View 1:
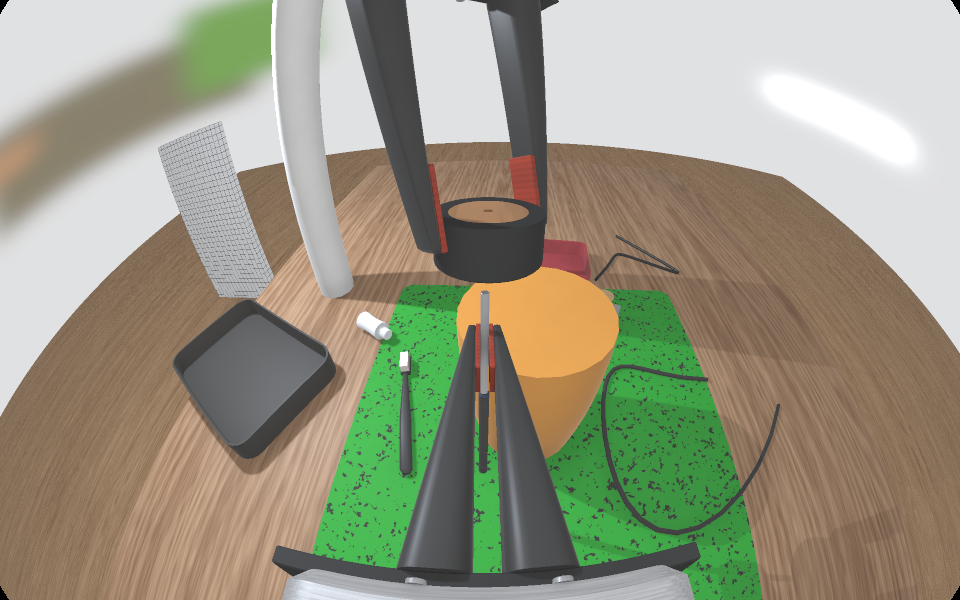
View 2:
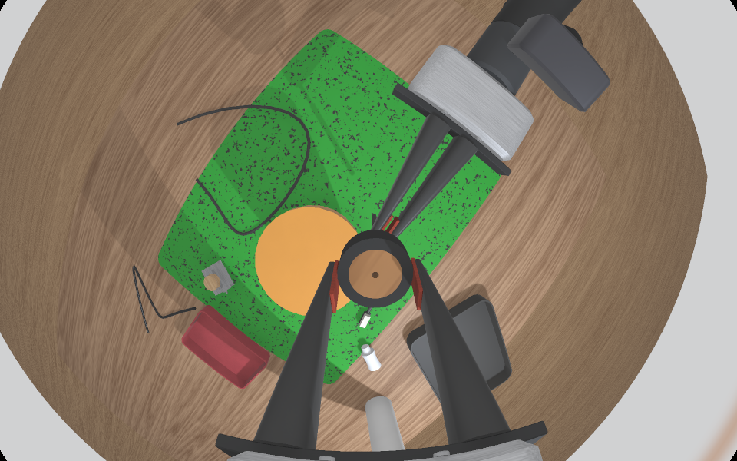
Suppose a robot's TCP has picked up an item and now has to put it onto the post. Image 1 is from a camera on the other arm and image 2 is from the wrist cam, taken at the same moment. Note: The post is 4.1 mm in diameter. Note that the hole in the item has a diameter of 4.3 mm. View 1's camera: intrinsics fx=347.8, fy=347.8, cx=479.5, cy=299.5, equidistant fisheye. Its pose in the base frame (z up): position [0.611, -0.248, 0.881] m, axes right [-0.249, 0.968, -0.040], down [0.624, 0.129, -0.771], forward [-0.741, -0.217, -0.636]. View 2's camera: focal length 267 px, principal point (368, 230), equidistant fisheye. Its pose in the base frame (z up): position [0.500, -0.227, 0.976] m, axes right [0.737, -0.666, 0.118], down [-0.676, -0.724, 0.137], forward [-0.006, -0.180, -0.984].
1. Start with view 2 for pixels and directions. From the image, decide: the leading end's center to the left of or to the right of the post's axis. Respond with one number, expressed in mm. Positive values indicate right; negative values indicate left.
-3.1

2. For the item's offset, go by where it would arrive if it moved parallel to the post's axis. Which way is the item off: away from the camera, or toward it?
away

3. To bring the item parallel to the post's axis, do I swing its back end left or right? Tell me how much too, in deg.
0°
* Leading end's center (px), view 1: (488, 258)
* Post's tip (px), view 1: (484, 292)
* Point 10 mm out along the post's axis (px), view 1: (485, 272)
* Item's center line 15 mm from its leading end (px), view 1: (488, 226)
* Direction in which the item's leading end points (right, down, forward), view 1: [0.01, 0.86, 0.51]
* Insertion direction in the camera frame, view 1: [0.00, 0.86, 0.51]
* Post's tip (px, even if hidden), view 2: (377, 252)
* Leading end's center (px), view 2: (374, 262)
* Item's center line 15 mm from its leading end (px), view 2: (375, 270)
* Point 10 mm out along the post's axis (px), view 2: (378, 257)
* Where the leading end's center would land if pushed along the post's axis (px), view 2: (374, 255)
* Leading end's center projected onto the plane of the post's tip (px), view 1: (487, 288)

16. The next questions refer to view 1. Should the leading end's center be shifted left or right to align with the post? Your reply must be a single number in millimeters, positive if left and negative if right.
1.3

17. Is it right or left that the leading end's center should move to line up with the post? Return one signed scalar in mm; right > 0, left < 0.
-1.3

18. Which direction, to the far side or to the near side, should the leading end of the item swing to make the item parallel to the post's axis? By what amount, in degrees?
0°
